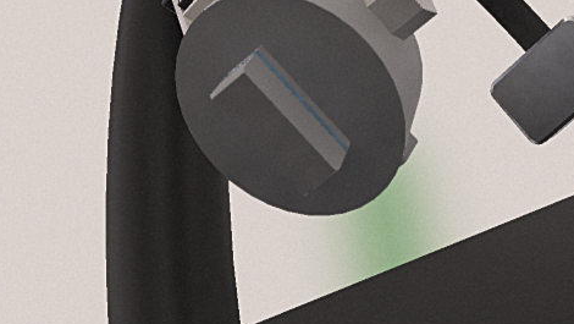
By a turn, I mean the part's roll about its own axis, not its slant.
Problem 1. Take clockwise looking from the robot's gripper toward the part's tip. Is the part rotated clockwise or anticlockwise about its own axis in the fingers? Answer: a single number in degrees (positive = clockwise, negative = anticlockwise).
-6
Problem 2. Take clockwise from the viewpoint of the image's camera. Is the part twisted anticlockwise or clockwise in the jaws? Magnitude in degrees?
clockwise, 6°
